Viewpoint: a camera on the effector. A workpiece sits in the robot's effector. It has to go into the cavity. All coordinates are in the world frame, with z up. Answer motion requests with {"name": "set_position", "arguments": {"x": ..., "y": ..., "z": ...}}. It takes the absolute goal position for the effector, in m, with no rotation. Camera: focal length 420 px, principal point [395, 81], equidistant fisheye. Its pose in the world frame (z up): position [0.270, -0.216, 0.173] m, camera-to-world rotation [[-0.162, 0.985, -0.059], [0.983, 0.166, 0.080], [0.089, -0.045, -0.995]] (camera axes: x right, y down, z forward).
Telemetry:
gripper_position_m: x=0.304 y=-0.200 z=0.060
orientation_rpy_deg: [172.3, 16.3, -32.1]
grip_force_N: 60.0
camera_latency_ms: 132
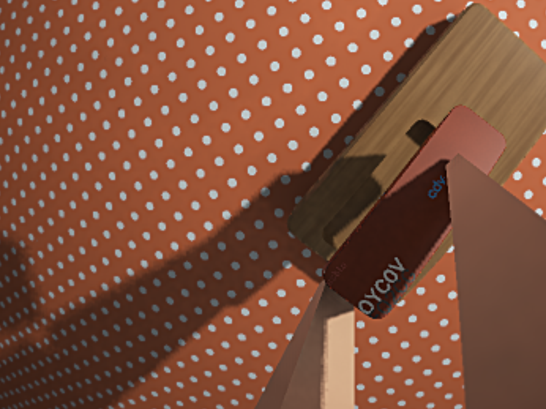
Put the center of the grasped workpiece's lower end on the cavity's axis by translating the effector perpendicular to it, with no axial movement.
{"name": "set_position", "arguments": {"x": 0.303, "y": -0.202, "z": 0.060}}
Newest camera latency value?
132 ms
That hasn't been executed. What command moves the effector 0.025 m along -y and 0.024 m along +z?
{"name": "set_position", "arguments": {"x": 0.304, "y": -0.225, "z": 0.084}}
